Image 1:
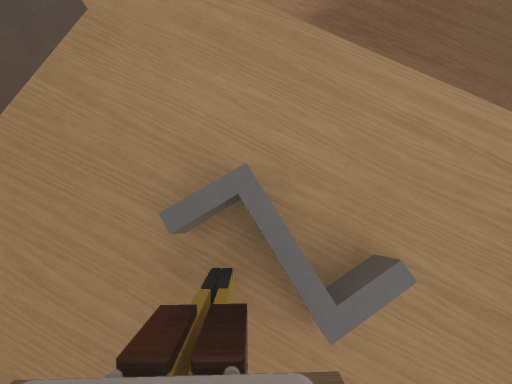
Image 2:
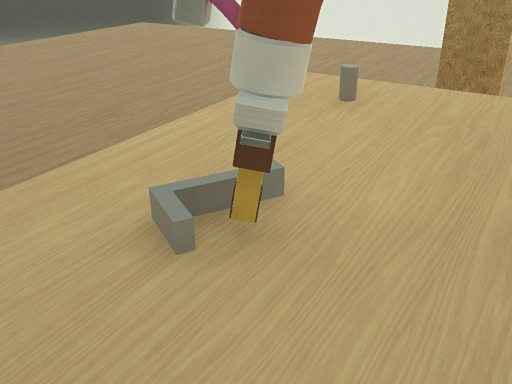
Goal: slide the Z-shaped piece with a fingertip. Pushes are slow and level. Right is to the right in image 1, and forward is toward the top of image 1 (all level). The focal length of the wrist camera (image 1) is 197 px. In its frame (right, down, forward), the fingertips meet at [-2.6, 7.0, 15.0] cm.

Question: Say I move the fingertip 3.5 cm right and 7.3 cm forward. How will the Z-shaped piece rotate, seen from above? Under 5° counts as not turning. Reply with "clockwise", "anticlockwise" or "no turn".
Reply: clockwise
